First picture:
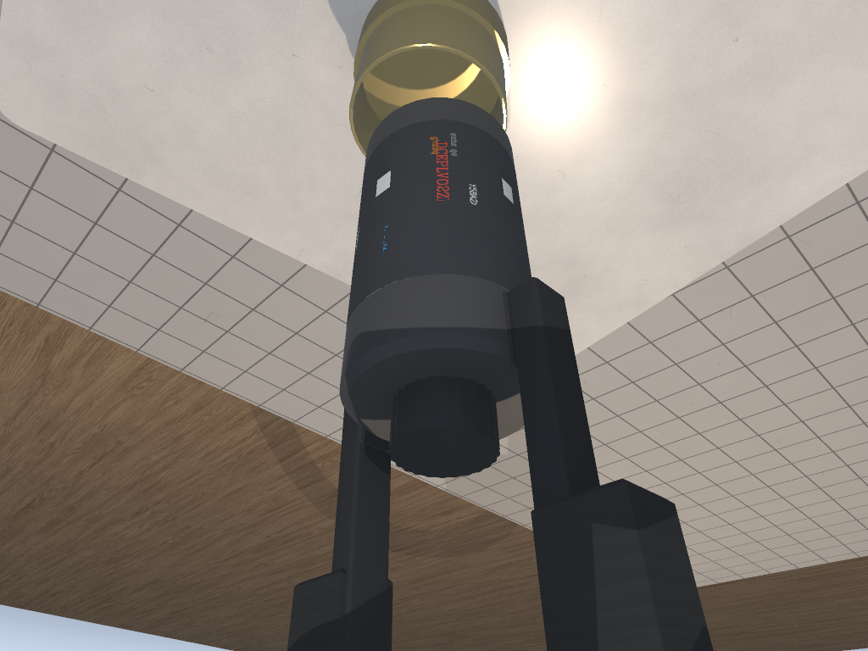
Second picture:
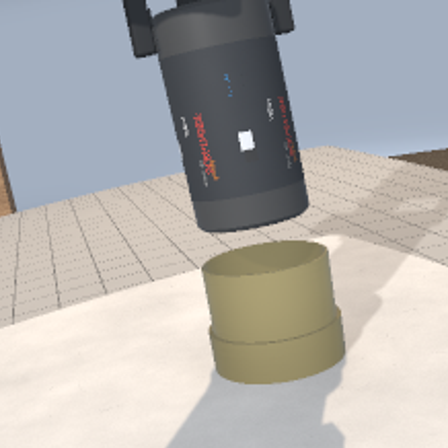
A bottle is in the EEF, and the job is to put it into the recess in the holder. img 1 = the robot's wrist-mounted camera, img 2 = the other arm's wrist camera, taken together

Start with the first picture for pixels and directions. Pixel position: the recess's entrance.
[428, 123]

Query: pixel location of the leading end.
[439, 161]

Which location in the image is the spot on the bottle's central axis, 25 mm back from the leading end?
[440, 212]

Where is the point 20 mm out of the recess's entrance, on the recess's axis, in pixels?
[424, 159]

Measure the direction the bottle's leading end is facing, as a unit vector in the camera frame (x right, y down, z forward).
[-0.01, -0.78, 0.63]

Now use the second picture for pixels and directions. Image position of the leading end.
[254, 219]

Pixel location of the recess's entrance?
[264, 256]

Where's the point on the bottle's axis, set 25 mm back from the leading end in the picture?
[241, 160]

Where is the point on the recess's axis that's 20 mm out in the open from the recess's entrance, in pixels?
[256, 210]

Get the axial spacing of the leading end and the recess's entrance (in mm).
15

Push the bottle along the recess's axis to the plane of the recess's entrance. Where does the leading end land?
[260, 254]

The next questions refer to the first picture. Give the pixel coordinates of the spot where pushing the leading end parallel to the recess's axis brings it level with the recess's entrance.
[440, 134]

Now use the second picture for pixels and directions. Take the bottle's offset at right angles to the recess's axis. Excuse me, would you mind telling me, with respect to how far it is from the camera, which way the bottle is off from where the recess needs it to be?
Too far from the camera

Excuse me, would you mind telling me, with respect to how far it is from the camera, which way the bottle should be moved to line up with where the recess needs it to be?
Nearer the camera

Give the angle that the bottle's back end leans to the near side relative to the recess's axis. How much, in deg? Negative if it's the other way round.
-1

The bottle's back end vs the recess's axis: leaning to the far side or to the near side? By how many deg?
1 degree to the far side

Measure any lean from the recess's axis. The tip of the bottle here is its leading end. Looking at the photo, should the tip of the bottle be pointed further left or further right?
It should be pointed further left.

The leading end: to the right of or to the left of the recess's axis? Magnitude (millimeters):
1 mm left

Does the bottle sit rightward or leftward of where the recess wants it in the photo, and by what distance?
Leftward, 1 mm
